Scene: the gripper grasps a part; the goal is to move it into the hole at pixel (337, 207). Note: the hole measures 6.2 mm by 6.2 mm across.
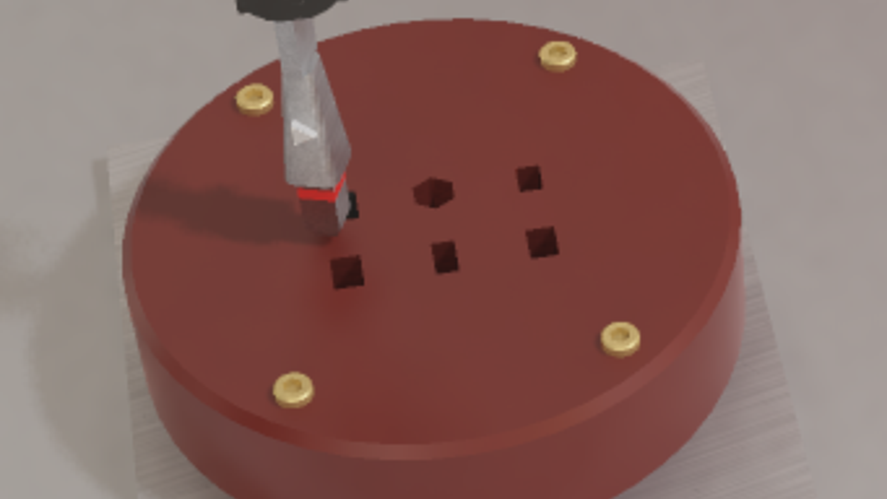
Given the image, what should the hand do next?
Swing the part's upper end 4° toward the viewer, pivoting on its leading end. Roll it 21° anticlockwise, as seen from its upper end. Shift the part 2 mm to the right and 6 mm away from the viewer. Then slide it straight in.
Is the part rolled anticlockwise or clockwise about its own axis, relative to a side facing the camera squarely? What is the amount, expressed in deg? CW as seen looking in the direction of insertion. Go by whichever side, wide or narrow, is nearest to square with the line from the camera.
clockwise, 22°
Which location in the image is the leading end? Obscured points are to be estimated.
(329, 228)
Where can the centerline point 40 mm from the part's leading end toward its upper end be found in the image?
(293, 23)
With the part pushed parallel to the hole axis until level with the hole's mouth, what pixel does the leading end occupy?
(330, 234)
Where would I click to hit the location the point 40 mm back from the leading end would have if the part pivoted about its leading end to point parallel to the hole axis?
(296, 36)
